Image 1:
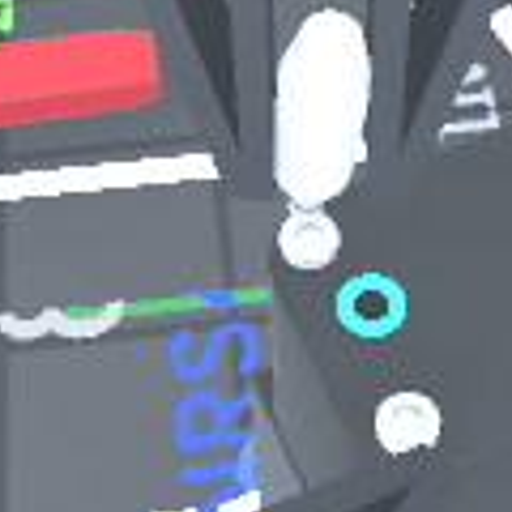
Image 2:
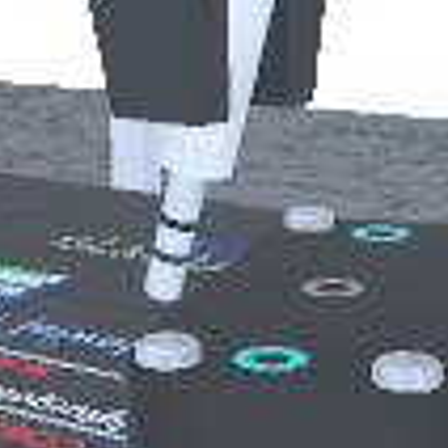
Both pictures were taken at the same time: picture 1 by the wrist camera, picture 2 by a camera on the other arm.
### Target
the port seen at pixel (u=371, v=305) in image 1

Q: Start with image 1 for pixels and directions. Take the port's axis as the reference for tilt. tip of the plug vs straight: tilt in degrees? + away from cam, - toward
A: +16°
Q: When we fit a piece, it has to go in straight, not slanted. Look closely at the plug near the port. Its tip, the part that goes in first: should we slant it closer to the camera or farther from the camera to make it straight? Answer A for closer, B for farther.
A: A
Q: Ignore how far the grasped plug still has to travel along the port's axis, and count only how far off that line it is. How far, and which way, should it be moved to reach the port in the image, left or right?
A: 7.0 mm right
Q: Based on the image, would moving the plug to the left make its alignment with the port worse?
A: Yes
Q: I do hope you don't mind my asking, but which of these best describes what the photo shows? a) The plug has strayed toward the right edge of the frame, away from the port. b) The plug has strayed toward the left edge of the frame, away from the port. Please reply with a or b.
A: b
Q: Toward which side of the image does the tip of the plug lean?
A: Left
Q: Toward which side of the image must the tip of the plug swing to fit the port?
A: Right
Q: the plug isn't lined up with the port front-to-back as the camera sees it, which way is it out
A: back, away from the camera
